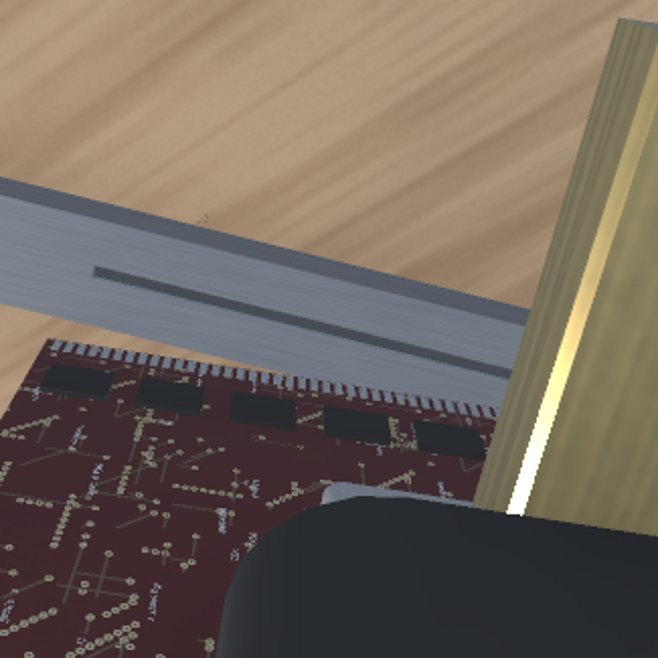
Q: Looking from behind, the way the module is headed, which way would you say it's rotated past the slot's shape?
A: Counterclockwise.

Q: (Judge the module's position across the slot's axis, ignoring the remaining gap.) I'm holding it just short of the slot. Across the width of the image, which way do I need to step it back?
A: To the right.

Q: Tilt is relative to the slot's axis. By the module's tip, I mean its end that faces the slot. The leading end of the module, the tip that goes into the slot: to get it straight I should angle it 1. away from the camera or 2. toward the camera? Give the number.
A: 2

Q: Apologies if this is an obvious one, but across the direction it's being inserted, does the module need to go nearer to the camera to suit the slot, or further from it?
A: further

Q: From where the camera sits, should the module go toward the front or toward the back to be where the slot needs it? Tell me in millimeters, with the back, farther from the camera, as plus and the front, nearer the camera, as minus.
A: +1.1 mm
